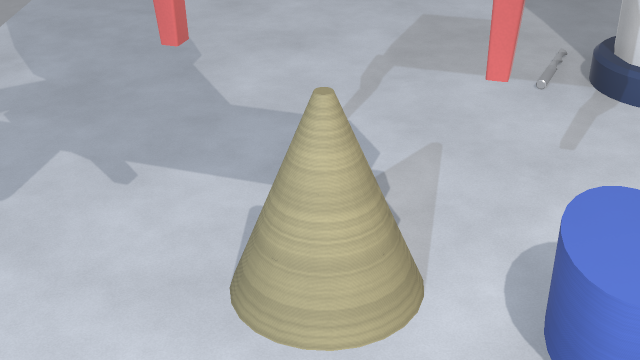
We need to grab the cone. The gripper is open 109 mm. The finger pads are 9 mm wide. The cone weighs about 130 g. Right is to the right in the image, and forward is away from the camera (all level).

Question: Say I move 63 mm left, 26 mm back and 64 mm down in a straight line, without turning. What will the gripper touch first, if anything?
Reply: Nothing
